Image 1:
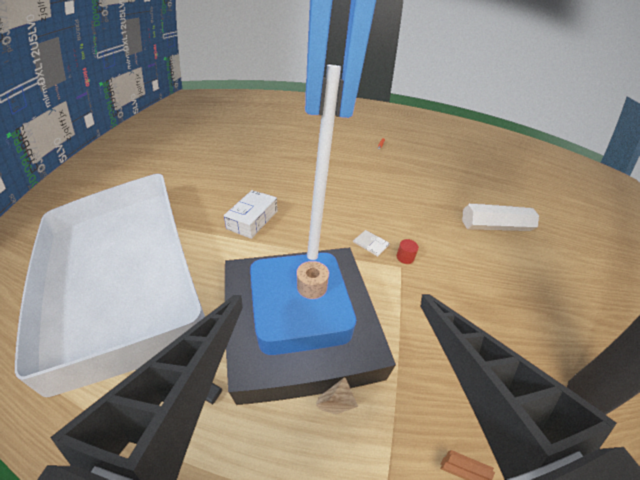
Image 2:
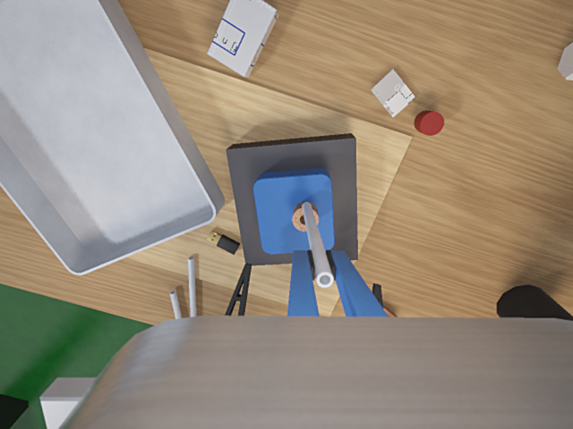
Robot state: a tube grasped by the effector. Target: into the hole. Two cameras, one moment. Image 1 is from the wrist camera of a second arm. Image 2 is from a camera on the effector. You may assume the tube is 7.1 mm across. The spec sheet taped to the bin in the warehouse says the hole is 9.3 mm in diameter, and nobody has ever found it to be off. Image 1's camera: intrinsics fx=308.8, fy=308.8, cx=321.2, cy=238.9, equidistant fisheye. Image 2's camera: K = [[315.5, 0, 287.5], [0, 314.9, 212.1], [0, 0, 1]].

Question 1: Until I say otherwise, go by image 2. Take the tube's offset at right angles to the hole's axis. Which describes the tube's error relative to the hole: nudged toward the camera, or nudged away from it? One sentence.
It's nudged toward the camera.
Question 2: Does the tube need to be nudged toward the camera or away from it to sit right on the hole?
Away from it
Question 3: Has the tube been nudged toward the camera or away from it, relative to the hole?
Toward it
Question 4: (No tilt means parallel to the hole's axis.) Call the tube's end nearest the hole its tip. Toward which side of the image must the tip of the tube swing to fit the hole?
Right
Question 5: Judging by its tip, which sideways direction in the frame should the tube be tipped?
Right
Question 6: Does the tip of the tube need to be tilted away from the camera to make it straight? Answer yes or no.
no
